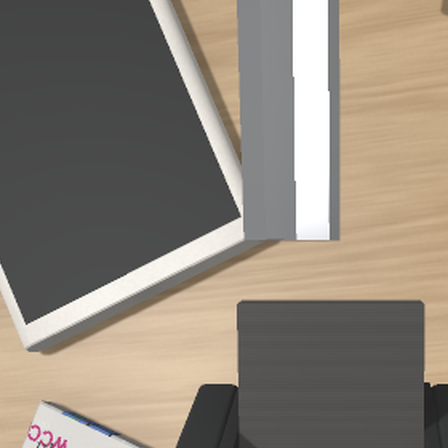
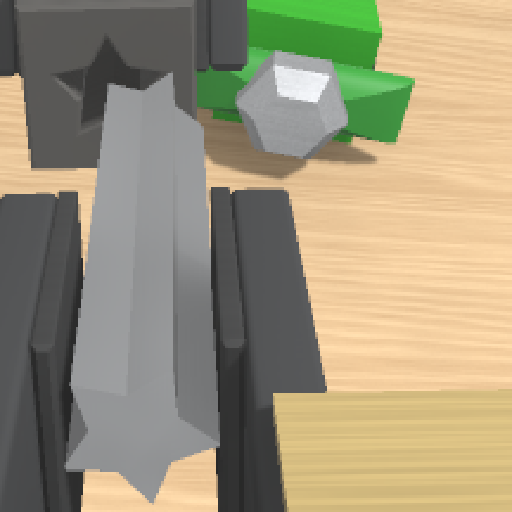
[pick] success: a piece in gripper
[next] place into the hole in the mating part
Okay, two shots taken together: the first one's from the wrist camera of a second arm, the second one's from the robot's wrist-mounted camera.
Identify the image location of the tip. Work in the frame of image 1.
[293, 240]

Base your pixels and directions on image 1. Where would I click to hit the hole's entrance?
[333, 306]

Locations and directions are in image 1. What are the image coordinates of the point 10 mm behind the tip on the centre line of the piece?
[292, 130]

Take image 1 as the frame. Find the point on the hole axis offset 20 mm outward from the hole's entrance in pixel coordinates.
[333, 93]

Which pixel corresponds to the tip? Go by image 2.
[149, 119]

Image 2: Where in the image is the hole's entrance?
[109, 91]

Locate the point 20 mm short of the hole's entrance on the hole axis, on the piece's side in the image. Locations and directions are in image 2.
[102, 197]

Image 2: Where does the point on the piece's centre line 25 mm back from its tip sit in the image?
[144, 234]

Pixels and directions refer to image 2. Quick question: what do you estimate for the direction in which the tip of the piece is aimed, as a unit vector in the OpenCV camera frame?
[0.00, -0.50, 0.87]

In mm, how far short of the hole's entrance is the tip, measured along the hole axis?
6.4 mm

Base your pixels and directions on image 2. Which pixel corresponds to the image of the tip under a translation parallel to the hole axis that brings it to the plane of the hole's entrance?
[149, 88]

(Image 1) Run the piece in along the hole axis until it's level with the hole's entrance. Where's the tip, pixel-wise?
[294, 306]

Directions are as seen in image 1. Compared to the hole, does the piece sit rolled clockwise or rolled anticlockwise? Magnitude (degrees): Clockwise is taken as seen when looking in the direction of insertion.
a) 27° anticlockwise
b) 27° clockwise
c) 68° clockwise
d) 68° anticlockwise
b

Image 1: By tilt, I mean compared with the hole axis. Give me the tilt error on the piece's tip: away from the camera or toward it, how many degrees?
Away from the camera, 7°

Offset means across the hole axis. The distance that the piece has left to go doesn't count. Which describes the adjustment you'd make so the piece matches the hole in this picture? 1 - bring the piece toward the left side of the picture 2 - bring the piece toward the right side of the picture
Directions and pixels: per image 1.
2

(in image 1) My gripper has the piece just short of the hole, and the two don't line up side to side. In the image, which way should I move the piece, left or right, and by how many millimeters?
Right, 3.9 mm

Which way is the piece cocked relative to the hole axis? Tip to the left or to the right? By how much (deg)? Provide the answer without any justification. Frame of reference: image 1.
0°

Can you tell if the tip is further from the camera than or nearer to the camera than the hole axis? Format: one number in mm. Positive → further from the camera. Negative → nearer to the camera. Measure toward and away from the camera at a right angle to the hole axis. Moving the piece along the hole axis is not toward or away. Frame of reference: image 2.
-0.5

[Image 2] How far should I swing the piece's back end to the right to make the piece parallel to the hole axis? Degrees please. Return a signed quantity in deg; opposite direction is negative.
1
